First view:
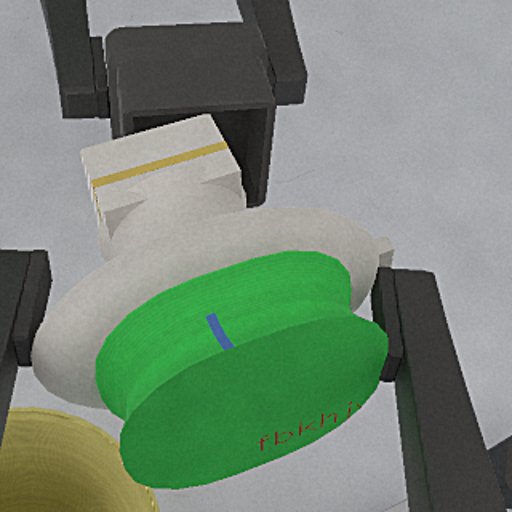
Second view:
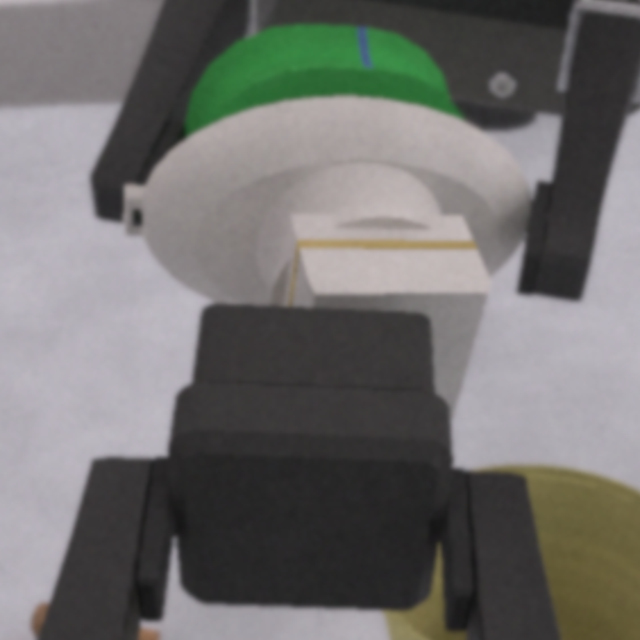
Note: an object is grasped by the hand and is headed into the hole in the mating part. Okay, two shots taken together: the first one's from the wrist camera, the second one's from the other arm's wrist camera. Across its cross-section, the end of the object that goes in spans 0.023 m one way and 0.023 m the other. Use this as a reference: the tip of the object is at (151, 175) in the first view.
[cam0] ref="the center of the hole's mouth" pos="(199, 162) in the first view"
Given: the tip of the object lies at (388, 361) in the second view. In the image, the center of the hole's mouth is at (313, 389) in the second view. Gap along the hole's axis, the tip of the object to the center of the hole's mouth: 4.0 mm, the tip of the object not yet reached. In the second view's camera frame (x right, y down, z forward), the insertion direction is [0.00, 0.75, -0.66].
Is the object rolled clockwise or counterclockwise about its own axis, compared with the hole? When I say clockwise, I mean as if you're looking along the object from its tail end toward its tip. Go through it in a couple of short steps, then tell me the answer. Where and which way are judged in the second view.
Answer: Across its tip, its midline runs from (304, 363) to (469, 359)
Matched to the hole, that would run from (304, 369) to (471, 353)
So it's rolled about 6° counterclockwise
Final answer: counterclockwise
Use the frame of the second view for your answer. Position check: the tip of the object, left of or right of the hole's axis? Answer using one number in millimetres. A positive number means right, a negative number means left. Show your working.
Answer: Tip at (388, 361), hole at (313, 389)
Gap along the axis ≈ 4.0 mm
Pushed straight in, it lands at (389, 383)
Its miss has a component of 75.4 px right
Scale that way ≈ 7.98 px/mm
Offset = 75.4 / 7.98 = 9.4 mm
Final answer: 9.4
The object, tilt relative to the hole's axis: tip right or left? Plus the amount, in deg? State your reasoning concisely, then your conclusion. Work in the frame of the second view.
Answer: Tip at (388, 361)
50 mm back along its center line: (319, 147)
If it were straight, that would be at (384, 141)
The difference has a component of 64.7 px left
At about 6.46 px/mm, that's 64.7 / 6.46 = 10.0 mm
Its tail end leans asin(10.0 / 50) = 12° that way, so its tip points right
Final answer: 12° right
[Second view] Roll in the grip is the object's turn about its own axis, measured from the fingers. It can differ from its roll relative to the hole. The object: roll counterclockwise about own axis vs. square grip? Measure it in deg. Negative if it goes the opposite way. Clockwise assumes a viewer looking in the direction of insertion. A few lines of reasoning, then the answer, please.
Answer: Across its tip, its midline runs from (304, 363) to (469, 359)
Square in the fingers, that would run from (304, 369) to (471, 354)
So it's rolled about 5° counterclockwise
Final answer: 5
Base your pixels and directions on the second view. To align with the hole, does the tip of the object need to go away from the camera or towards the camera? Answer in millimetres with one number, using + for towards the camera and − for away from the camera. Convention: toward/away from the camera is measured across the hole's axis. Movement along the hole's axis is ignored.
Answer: -1.1
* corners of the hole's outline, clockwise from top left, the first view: (132, 116), (267, 107), (257, 202), (137, 213)
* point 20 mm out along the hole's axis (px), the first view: (217, 241)
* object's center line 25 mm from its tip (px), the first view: (199, 278)
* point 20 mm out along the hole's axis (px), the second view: (317, 287)
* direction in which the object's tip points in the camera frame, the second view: [0.20, 0.73, -0.66]
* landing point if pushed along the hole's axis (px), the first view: (149, 160)
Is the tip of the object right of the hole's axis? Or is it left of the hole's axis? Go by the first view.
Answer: left
